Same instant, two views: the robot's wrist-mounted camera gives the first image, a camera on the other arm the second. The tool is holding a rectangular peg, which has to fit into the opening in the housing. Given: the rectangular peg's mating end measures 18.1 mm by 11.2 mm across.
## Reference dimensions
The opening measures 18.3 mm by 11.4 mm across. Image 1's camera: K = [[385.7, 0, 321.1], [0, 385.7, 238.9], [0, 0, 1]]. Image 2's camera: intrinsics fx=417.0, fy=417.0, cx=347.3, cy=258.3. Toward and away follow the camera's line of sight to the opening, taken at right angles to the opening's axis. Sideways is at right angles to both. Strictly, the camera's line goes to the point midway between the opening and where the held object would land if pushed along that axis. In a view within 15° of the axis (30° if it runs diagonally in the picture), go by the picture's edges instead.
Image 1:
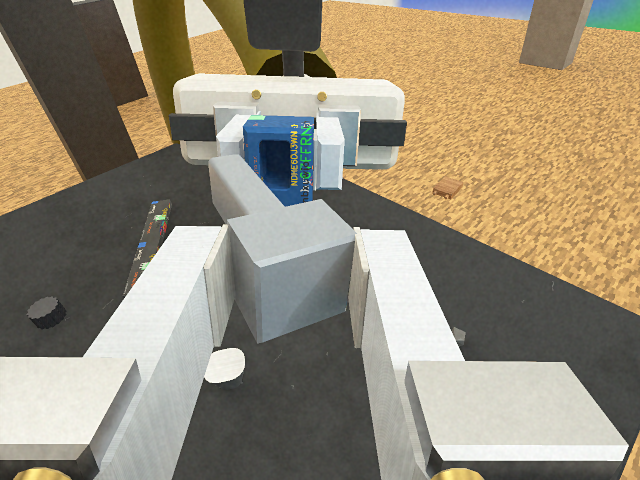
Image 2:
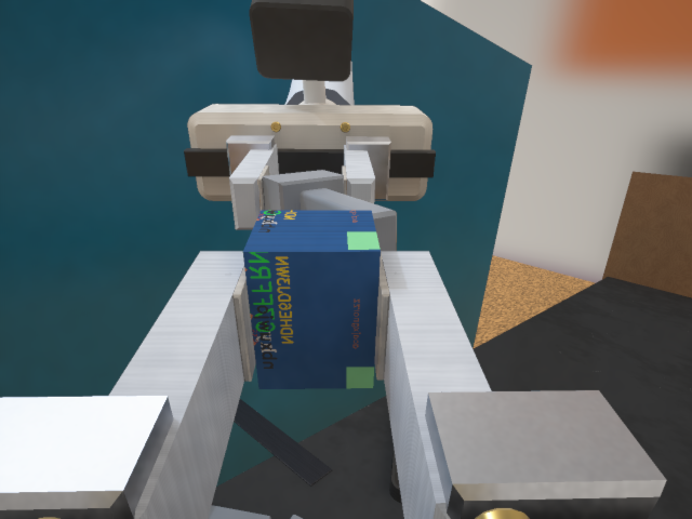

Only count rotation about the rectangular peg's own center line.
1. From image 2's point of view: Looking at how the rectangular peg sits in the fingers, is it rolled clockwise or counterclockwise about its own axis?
Counterclockwise
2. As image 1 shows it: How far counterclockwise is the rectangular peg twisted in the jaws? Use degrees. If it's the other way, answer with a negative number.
-2
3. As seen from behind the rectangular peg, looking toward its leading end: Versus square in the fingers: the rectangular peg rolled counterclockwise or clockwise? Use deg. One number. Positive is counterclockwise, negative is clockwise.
-2
